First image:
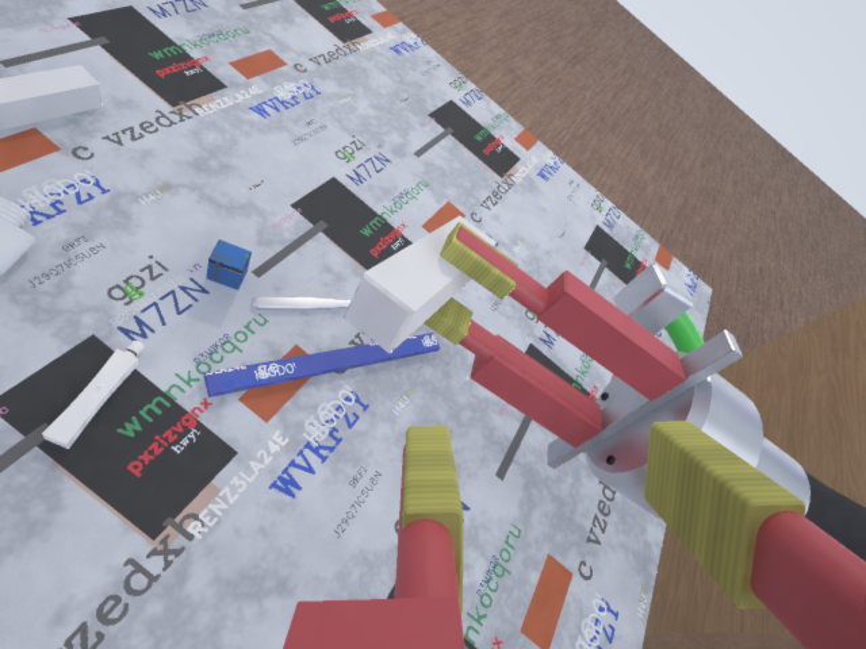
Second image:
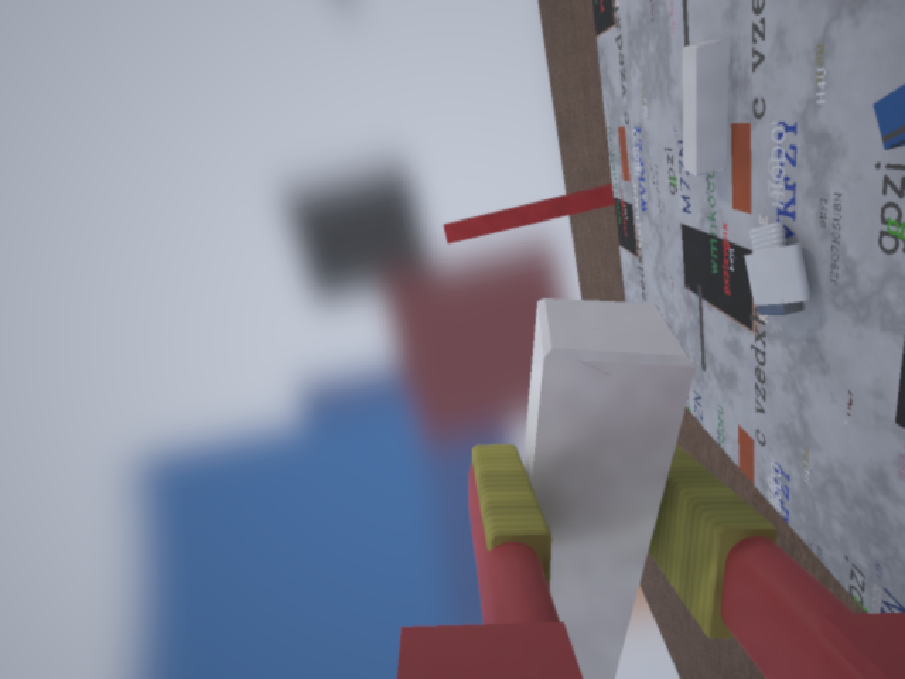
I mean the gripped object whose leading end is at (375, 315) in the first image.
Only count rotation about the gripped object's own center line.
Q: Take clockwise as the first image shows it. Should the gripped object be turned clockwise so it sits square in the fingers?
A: Yes
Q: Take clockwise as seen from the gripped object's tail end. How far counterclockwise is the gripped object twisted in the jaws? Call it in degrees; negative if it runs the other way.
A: -8.0
